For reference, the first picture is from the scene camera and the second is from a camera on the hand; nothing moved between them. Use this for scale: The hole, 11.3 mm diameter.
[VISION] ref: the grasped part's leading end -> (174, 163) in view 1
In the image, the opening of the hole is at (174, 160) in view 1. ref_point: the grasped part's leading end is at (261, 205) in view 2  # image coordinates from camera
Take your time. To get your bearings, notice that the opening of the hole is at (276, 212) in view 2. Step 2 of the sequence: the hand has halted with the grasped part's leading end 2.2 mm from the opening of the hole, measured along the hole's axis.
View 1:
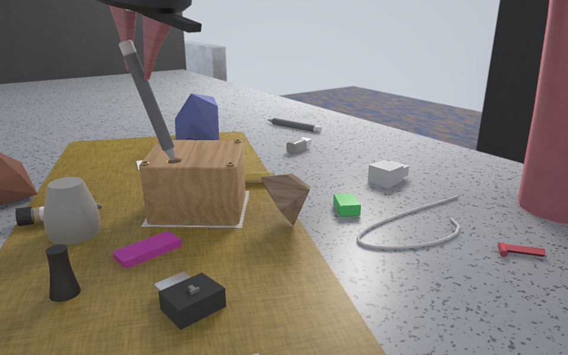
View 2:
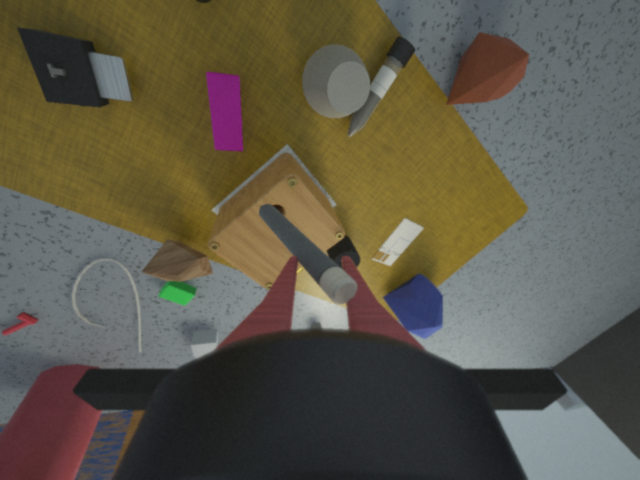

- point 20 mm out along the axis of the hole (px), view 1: (171, 138)
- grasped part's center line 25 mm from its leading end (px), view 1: (163, 135)
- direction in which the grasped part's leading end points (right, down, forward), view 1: [0.30, 0.90, 0.31]
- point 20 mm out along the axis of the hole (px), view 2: (277, 226)
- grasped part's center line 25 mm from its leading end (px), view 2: (272, 217)
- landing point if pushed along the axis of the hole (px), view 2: (261, 204)
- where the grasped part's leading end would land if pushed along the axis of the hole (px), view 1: (174, 165)
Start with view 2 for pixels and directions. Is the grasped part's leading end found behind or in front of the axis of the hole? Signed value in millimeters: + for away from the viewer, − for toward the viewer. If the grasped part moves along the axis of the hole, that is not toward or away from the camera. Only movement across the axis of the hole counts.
-6.1
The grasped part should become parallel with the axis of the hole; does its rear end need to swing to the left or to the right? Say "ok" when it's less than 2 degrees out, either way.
left
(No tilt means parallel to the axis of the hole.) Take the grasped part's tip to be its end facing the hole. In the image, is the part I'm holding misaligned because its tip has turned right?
No
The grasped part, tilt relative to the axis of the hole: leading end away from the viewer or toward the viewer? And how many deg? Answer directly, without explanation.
8 degrees away
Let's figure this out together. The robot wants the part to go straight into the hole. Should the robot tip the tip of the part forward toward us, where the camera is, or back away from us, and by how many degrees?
Forward toward us, 8 degrees.
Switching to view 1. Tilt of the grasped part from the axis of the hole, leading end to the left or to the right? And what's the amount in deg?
15 degrees right
